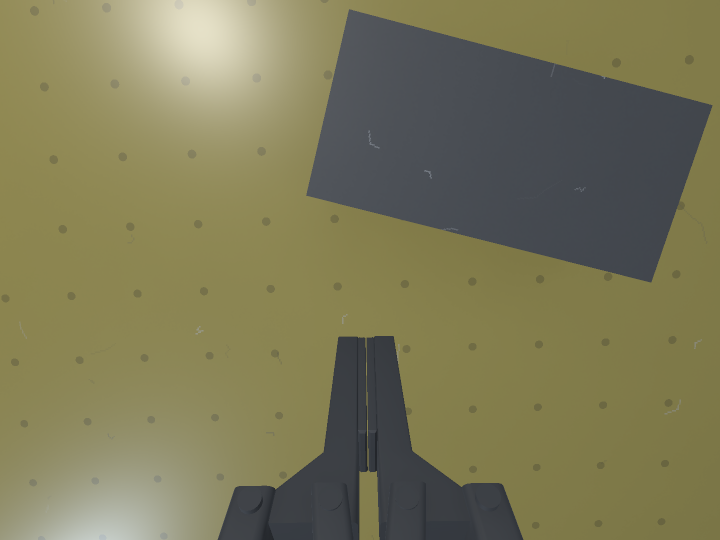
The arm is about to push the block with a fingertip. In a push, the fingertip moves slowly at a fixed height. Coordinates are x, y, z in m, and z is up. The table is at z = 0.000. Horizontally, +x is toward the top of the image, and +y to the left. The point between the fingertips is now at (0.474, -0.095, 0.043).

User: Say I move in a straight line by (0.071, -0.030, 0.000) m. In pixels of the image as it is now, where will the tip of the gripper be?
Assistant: (487, 90)

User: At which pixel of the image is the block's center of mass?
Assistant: (481, 160)

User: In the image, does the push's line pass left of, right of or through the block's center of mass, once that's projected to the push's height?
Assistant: Left of it

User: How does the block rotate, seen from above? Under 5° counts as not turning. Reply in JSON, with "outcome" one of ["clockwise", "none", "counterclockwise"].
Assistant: {"outcome": "clockwise"}
